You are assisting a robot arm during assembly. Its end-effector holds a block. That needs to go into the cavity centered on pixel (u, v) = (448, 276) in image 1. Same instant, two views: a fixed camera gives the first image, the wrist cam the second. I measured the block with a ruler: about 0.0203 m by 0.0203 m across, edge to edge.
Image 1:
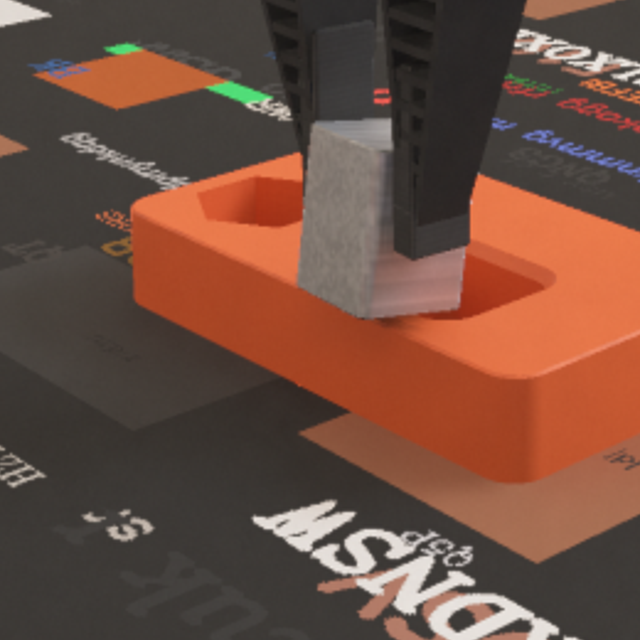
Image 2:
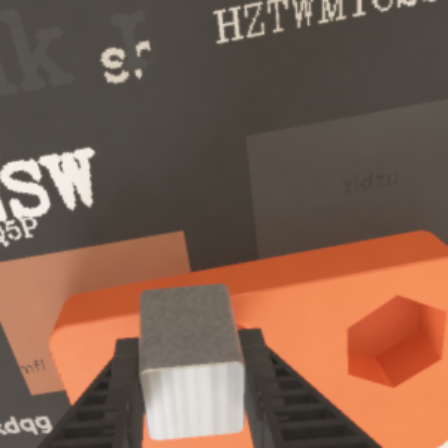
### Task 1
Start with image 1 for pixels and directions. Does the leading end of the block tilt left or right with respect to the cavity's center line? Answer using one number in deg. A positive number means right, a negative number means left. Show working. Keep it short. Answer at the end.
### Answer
Leading end at (377,297)
20 mm back along its center line: (389,178)
If it were straight, that would be at (376,181)
The difference has a component of 12.7 px right
At about 6.24 px/mm, that's 12.7 / 6.24 = 2.0 mm
Its back end leans asin(2.0 / 20) = 6° that way, so its leading end points left
Answer: -6
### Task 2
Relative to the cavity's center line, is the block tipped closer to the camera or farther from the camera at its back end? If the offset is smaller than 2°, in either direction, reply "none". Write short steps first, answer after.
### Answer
Leading end at (377,297)
20 mm back along its center line: (389,178)
If it were straight, that would be at (376,181)
The difference has a component of 5.0 px farther from the camera
At about 2.15 px/mm, that's 5.0 / 2.15 = 2.3 mm
Its back end leans asin(2.3 / 20) = 7° that way, so its leading end points closer to the camera
Answer: Farther
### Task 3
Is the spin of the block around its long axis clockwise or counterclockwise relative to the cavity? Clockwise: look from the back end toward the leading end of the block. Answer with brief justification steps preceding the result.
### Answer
Across its leading end, its midline runs from (325,302) to (427,292)
Matched to the cavity, that would run from (330,305) to (422,289)
So it's rolled about 7° clockwise
Answer: Clockwise
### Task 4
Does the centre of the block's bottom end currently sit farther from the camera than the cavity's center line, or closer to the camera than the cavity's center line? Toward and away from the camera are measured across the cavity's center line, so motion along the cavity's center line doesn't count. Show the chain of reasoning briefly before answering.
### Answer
Image 1: leading end at (377,297), cavity at (448,276)
Image 2: leading end at (186,321), cavity at (206,376)
Let g be the gap along the axis, d the offset away from image 1's camera, and s the offset to the right in image 1
s ≈ -11.8 mm
In image 1 it looks -3.5 mm out along the axis: 0.92 g + 0.39 d + 0.01 s = -3.5
In image 2 it looks -3.6 mm across the axis (right is positive): 0.8 d - 0.6 s = -3.6
Solving: g = 2.0 mm, d = -13.4 mm
Answer: Closer
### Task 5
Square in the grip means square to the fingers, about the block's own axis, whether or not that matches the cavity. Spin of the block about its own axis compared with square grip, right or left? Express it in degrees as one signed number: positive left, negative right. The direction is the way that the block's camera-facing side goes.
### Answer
0
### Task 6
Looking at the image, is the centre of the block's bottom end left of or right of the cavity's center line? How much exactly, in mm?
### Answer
Left, 11.8 mm
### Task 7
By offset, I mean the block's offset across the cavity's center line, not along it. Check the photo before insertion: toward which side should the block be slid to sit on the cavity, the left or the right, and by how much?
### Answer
The right, 11.8 mm
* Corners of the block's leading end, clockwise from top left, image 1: (291,284), (391,274), (464,310), (361,321)
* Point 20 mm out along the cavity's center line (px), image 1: (449,164)
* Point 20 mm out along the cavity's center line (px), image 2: (210,425)
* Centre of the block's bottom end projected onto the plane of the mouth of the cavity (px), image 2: (186,318)
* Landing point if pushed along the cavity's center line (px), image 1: (377,307)
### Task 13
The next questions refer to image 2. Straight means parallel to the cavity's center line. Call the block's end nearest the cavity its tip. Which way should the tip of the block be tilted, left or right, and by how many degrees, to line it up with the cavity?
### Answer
Right, 2 degrees
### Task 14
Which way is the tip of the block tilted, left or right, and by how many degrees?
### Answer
Left, 2 degrees
